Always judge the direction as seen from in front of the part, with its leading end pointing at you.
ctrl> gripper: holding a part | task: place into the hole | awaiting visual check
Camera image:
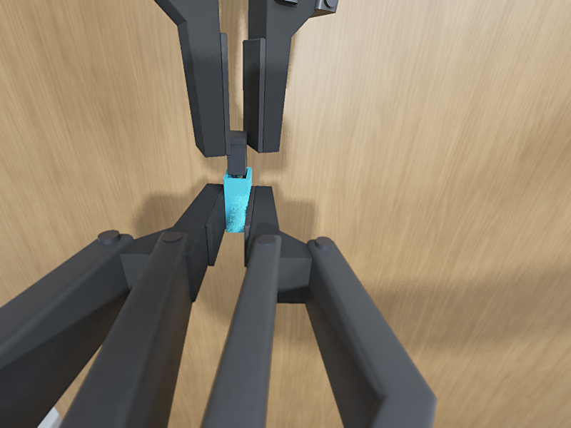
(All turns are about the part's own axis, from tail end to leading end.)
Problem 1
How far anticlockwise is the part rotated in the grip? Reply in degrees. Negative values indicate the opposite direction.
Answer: 25
